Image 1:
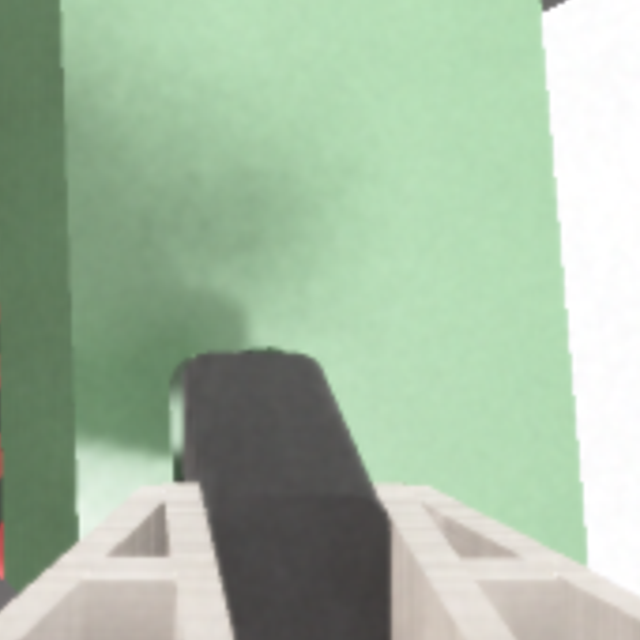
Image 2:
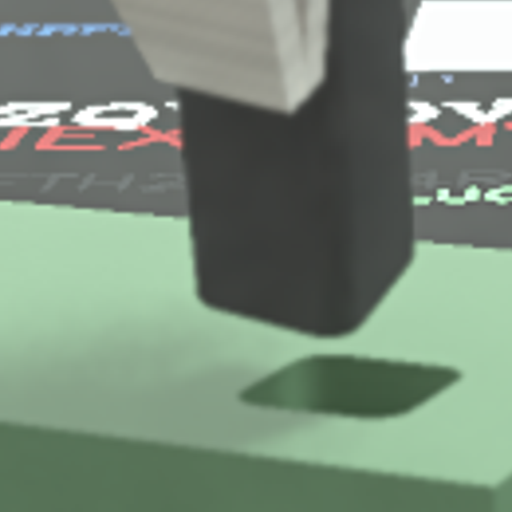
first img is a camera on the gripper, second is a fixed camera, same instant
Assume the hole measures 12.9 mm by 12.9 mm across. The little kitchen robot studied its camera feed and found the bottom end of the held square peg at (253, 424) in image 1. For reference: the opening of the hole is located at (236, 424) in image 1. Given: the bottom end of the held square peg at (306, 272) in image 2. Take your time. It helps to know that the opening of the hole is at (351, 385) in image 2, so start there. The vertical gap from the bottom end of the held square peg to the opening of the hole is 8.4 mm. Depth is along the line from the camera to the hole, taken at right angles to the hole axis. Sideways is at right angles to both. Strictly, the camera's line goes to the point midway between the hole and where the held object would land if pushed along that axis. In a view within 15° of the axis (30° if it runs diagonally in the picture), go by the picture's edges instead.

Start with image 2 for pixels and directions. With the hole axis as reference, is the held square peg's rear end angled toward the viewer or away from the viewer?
toward

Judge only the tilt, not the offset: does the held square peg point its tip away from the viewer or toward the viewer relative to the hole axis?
away

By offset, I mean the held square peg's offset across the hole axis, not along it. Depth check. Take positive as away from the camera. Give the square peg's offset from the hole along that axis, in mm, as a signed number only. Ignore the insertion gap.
-1.1

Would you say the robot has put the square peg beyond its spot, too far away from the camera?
No

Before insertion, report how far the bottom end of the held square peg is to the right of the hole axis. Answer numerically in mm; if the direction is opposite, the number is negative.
-2.8
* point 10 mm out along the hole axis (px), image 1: (287, 449)
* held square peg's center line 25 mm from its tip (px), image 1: (293, 568)
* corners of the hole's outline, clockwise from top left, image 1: (168, 357), (295, 344), (304, 490), (174, 509)
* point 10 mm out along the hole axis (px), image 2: (346, 243)
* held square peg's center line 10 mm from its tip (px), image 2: (297, 149)
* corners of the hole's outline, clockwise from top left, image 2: (222, 401), (311, 350), (476, 369), (394, 423)
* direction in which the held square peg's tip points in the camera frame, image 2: [0.01, 0.79, 0.61]
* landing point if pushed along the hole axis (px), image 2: (310, 391)
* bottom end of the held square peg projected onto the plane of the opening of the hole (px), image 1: (213, 405)

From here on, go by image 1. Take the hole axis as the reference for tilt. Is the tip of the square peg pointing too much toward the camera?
No
